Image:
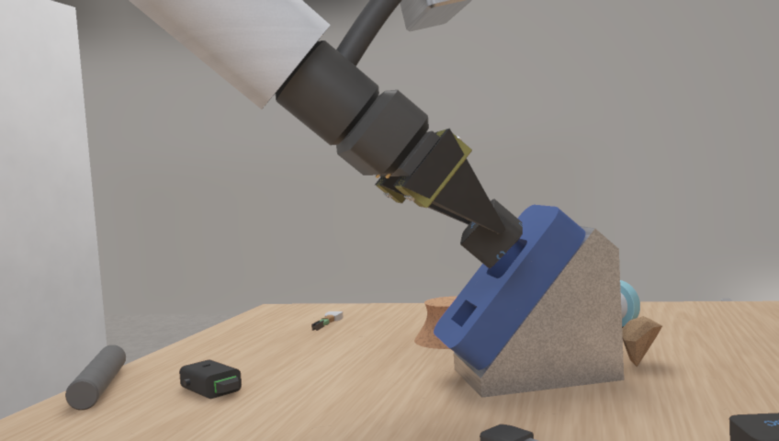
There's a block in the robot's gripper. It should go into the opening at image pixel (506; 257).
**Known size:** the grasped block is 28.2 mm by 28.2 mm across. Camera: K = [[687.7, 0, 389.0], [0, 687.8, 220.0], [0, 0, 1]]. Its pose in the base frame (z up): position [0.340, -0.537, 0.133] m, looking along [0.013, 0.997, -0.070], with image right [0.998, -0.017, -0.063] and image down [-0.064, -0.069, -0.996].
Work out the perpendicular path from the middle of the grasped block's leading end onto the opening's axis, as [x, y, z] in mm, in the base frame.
[-5.9, 34.1, -0.5]
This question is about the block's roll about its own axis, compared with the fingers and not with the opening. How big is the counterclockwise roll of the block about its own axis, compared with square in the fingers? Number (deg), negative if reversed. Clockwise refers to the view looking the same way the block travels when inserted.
-22
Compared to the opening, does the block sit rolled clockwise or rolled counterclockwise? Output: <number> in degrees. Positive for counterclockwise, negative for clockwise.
-22
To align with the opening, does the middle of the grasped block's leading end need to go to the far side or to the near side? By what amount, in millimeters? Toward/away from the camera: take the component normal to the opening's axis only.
34.1 mm to the far side
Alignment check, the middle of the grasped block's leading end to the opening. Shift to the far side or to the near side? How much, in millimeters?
34.1 mm to the far side
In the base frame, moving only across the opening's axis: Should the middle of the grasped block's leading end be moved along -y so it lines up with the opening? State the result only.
No
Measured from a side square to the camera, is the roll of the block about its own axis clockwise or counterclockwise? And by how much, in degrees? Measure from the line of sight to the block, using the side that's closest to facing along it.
14° clockwise
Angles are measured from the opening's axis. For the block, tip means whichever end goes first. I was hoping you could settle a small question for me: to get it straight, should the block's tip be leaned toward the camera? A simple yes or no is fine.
No
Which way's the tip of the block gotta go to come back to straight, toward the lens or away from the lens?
Away
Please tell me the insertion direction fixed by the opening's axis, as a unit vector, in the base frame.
[0.73, 0.12, -0.67]
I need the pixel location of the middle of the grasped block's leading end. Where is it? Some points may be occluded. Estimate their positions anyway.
(505, 245)
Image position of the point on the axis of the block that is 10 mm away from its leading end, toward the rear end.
(492, 233)
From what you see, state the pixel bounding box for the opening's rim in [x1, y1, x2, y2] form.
[484, 236, 529, 279]
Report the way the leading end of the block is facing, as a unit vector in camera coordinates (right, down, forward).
[0.77, 0.64, 0.05]
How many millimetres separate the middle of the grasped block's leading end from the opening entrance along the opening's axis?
16.9 mm
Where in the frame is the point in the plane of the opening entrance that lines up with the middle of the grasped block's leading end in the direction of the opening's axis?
(527, 263)
